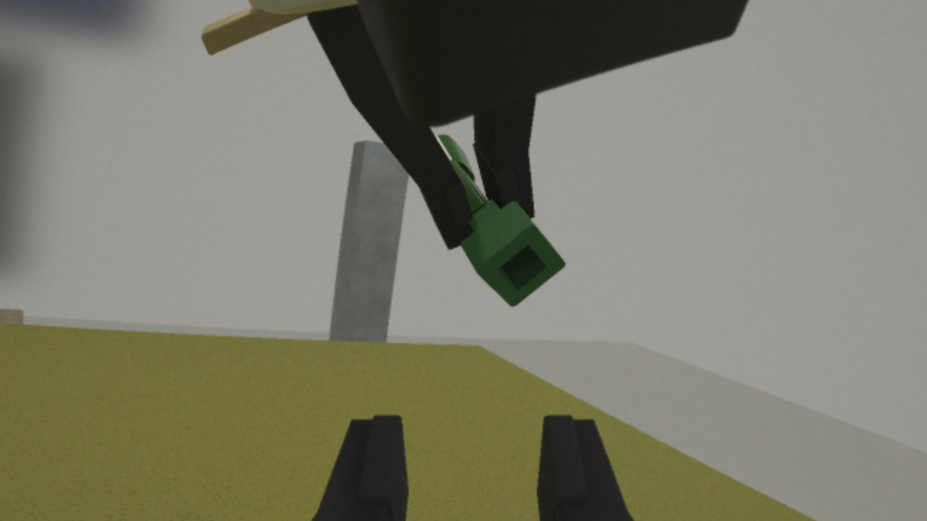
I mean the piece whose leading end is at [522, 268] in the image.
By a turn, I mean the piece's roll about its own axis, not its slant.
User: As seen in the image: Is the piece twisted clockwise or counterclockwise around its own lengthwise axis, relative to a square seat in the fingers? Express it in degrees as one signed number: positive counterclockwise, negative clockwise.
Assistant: 22
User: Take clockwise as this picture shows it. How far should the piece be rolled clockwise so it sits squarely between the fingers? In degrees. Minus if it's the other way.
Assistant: 22
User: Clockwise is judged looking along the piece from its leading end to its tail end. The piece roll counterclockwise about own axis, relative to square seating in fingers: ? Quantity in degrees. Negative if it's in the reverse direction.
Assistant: 22
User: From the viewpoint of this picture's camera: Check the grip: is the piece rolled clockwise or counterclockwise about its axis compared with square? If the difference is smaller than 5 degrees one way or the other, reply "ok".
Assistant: Counterclockwise
